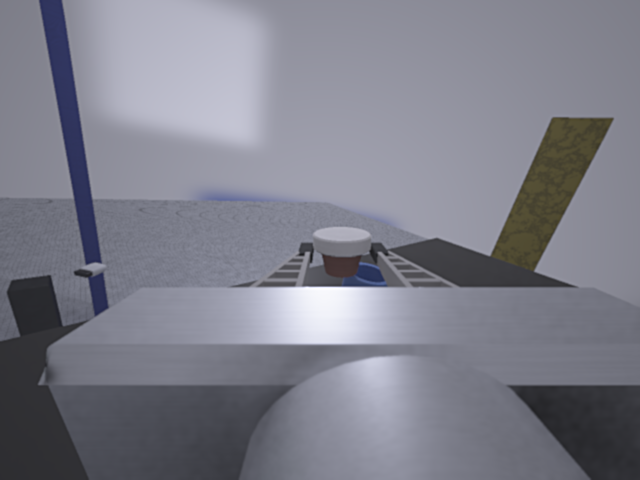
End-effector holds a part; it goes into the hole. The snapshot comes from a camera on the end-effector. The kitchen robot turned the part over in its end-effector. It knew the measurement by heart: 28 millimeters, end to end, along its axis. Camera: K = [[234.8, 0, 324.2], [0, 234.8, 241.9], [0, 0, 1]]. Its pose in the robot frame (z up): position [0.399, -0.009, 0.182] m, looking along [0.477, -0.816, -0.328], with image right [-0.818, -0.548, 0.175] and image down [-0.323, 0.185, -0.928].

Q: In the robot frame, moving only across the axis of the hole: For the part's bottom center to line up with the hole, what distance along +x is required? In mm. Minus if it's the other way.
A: -14

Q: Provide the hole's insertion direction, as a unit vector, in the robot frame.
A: [0.00, 0.00, -1.00]

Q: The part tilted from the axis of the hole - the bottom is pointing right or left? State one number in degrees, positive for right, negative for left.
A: 10

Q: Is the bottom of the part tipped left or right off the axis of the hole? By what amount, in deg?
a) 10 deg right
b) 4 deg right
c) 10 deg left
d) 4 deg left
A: a

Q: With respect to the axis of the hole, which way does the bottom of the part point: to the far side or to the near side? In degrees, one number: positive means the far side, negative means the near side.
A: 0

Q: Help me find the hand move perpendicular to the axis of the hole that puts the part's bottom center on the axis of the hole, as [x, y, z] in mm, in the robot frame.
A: [-13.6, -20.1, 0.0]

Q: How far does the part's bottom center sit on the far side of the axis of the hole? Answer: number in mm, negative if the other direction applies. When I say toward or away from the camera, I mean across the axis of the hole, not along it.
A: -14

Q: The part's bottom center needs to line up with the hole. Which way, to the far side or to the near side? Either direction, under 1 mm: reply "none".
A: far side

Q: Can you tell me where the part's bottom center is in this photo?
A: (341, 270)

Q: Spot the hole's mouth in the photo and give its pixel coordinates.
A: (368, 272)

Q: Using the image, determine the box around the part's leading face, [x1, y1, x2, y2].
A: [325, 264, 357, 277]

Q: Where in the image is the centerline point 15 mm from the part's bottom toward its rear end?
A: (341, 250)

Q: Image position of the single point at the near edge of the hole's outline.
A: (367, 280)

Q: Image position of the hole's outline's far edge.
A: (369, 265)

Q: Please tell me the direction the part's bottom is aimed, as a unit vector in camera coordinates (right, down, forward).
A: [0.00, 0.96, 0.29]

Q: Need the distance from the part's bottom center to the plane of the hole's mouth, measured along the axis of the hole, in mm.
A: 2

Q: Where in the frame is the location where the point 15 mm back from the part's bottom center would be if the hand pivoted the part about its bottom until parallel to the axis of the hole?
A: (345, 251)

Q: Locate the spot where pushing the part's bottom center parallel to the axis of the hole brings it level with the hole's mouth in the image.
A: (340, 273)

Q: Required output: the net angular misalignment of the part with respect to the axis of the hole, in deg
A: 10
